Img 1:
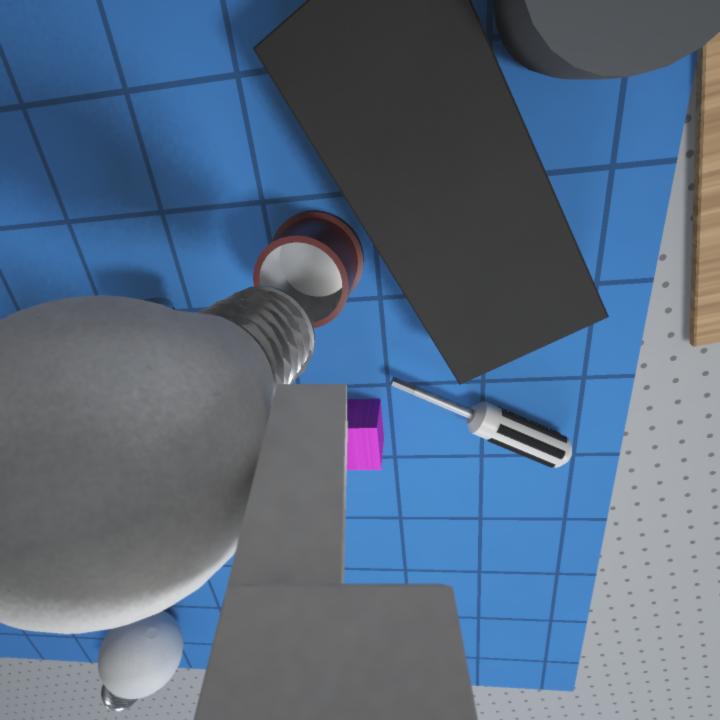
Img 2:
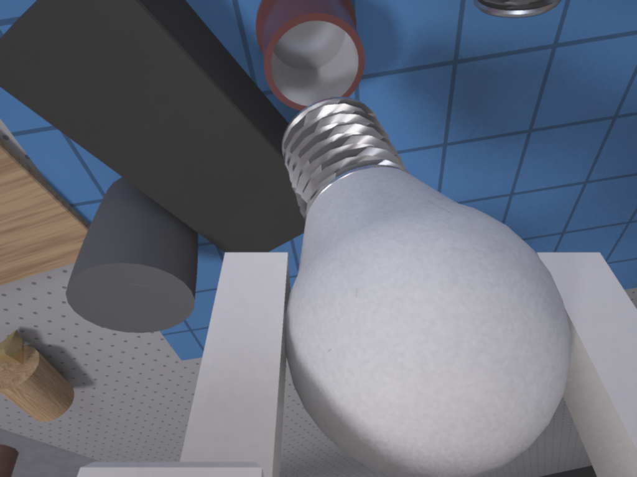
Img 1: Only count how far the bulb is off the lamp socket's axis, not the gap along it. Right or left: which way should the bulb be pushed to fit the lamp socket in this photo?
It should be pushed to the left.
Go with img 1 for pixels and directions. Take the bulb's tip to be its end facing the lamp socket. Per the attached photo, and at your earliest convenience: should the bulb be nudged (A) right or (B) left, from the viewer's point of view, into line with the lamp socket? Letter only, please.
B
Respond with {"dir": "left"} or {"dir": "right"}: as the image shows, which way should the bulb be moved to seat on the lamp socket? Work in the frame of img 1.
{"dir": "left"}
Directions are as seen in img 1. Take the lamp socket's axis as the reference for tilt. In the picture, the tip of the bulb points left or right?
right
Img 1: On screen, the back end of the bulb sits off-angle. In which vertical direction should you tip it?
Down
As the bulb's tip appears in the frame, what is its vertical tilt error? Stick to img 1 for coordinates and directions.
Tip tilted down
